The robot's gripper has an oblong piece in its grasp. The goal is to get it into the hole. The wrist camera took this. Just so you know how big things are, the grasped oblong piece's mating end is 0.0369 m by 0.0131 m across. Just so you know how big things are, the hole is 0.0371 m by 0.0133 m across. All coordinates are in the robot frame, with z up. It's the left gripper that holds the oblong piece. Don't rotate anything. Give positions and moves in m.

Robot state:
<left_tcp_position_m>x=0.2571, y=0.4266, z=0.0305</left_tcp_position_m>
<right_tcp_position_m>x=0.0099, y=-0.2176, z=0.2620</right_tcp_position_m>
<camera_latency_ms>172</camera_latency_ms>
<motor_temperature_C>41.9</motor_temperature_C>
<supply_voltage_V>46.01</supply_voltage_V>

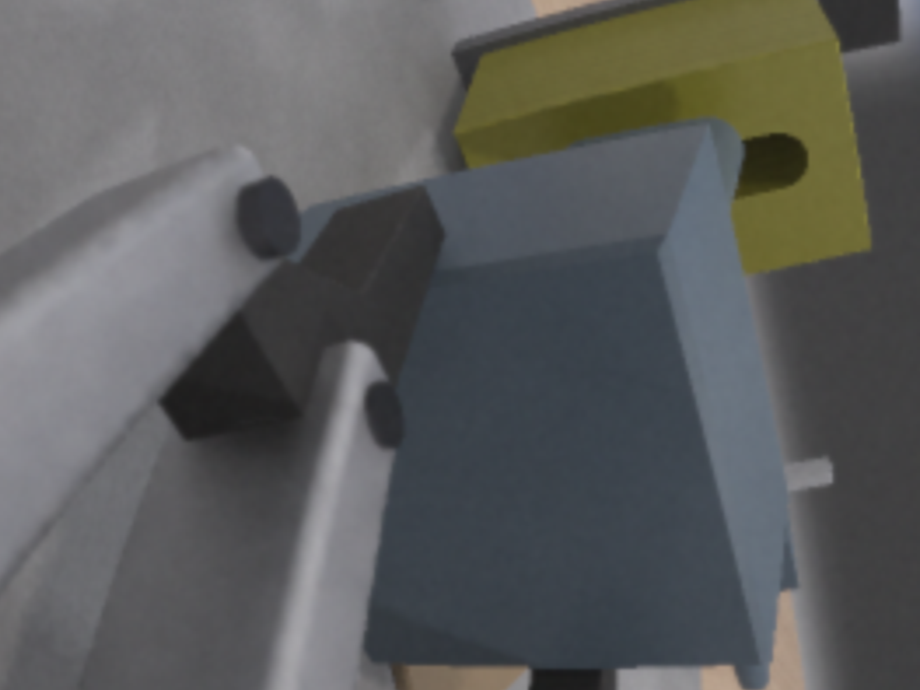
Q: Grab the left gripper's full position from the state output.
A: x=0.2571, y=0.4266, z=0.0305
